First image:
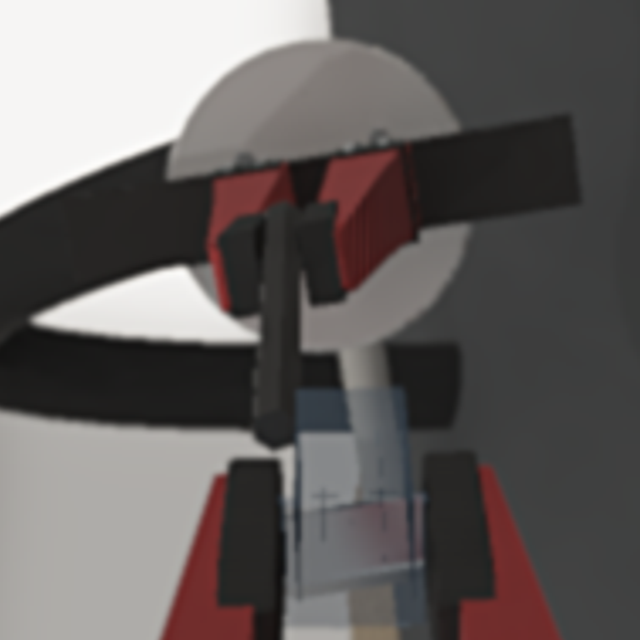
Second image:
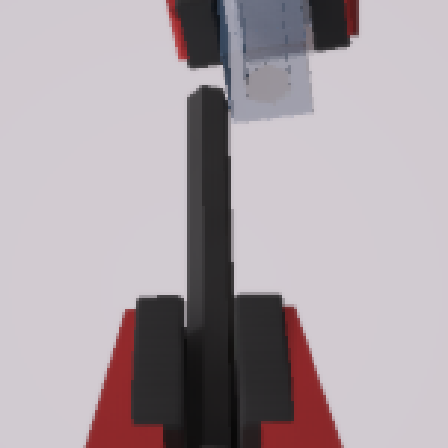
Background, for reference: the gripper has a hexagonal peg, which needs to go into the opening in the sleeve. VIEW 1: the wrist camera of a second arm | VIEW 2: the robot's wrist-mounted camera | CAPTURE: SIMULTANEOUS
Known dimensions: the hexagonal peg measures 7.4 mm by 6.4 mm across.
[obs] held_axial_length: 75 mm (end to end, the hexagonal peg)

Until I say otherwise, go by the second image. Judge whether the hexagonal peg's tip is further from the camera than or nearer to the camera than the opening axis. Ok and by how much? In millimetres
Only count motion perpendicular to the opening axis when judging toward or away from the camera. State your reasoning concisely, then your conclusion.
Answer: Tip at (208, 100), opening at (268, 85)
Gap along the axis ≈ 1.8 mm
Pushed straight in, it lands at (208, 94)
Its miss has a component of 5.8 px further from the camera
Scale that way ≈ 4.57 px/mm
Offset = 5.8 / 4.57 = 1.3 mm
=> Further, 1.3 mm
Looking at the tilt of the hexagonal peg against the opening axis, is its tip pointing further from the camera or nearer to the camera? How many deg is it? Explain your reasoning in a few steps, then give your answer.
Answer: Tip at (208, 100)
50 mm back along its center line: (210, 319)
If it were straight, that would be at (213, 314)
The difference has a component of 4.8 px further from the camera
At about 4.53 px/mm, that's 4.8 / 4.53 = 1.1 mm
Its back end leans asin(1.1 / 50) = 1° that way, so its tip points nearer to the camera
=> Nearer, 1°
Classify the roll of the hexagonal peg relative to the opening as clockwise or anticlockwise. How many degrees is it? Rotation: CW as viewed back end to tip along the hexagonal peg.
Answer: Anticlockwise, 9°
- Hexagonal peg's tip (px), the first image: (276, 430)
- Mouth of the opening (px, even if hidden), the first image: (351, 436)
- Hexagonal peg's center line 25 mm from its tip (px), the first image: (279, 346)
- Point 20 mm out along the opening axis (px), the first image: (349, 369)
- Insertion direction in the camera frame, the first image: [0.00, 0.52, -0.86]
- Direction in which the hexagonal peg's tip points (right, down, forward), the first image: [0.01, 0.54, -0.84]
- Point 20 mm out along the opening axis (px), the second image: (274, 161)
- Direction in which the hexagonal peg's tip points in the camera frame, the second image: [0.00, -0.75, 0.67]
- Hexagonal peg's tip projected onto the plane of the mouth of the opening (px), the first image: (275, 437)
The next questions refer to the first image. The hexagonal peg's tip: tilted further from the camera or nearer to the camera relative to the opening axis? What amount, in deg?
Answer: Further, 1°
